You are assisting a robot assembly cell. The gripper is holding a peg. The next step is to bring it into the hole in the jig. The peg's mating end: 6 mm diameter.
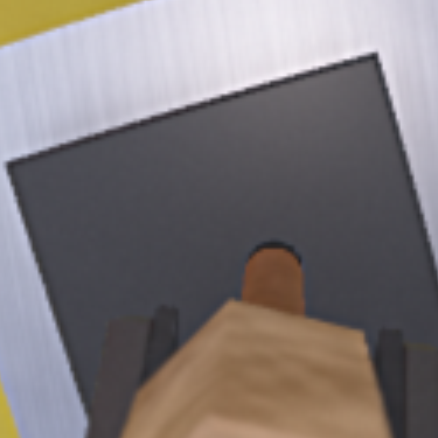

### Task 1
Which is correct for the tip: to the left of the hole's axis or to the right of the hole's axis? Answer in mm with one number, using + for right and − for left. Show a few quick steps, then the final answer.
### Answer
Tip at [273, 276], hole at [274, 269]
Gap along the axis ≈ 27.2 mm
Pushed straight in, it lands at [276, 240]
Its miss has a component of 0.9 px right
Scale that way ≈ 7.97 px/mm
Offset = 0.9 / 7.97 = 0.1 mm
So: +0.1
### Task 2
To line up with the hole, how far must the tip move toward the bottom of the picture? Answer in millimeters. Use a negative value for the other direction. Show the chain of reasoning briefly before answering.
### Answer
Tip at [273, 276], hole at [274, 269]
Gap along the axis ≈ 27.2 mm
Pushed straight in, it lands at [276, 240]
Its miss has a component of 28.8 px toward the top of the picture
Scale that way ≈ 7.87 px/mm
Offset = 28.8 / 7.87 = 3.7 mm
So: +3.7
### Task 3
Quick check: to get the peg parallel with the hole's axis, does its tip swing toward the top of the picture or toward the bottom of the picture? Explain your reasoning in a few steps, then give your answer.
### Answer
Tip at [273, 276]
30 mm back along its center line: [269, 370]
If it were straight, that would be at [268, 339]
The difference has a component of 30.5 px toward the bottom of the picture
At about 12.42 px/mm, that's 30.5 / 12.42 = 2.5 mm
Its rear end leans asin(2.5 / 30) = 5° that way, so its tip points toward the top of the picture
So: Down
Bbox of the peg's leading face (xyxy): [244, 248, 302, 303]
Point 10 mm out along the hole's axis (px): [273, 282]
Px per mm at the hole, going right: 7.9
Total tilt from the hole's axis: 5°
